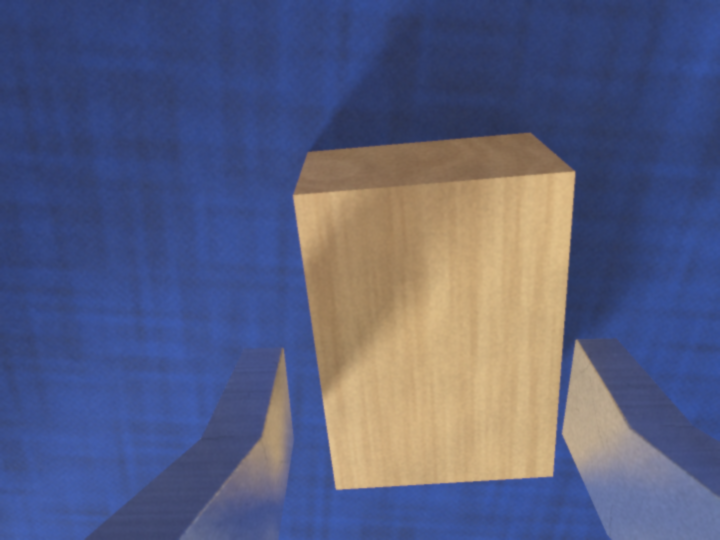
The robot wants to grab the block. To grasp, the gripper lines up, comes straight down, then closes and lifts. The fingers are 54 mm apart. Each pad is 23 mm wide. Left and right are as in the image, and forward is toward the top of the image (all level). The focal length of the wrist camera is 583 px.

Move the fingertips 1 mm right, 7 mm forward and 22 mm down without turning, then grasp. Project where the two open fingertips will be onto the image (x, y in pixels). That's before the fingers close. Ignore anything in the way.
(305, 308) and (548, 300)

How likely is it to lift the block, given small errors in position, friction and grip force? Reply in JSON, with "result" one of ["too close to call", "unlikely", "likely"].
{"result": "likely"}

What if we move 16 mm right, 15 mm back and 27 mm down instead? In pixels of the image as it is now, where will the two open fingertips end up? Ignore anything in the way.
(369, 377) and (589, 371)

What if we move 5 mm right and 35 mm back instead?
(319, 525) and (566, 520)
